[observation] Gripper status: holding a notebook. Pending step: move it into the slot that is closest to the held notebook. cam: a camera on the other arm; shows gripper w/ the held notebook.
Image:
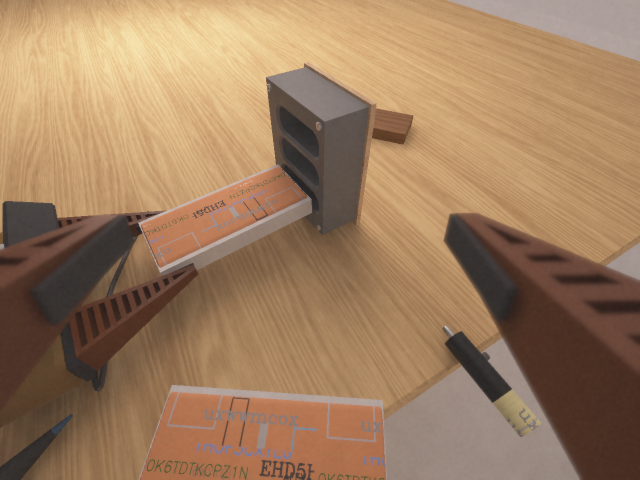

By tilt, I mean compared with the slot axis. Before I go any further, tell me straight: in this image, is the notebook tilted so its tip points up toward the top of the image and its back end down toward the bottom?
Yes
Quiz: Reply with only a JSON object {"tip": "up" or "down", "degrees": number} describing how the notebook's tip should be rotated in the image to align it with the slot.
{"tip": "down", "degrees": 2}
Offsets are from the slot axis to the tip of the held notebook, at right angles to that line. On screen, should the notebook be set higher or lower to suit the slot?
lower
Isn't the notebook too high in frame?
Yes
